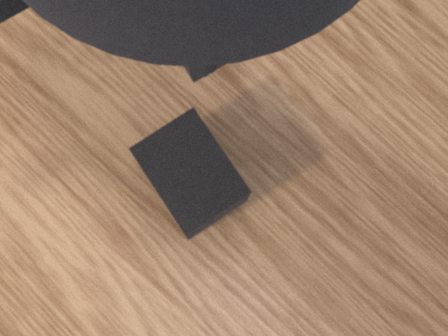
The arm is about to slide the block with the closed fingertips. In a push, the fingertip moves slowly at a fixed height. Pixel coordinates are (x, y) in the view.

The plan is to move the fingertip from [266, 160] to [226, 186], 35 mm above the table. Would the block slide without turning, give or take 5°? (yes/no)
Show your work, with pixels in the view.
In the view, it goes mostly left.
The center of mass is at [190, 176]. Projected to the push's height, it's at [189, 172].
The push's line passes below the center of mass.
Pushing left, below the center of mass, turns it clockwise.
Answer: no
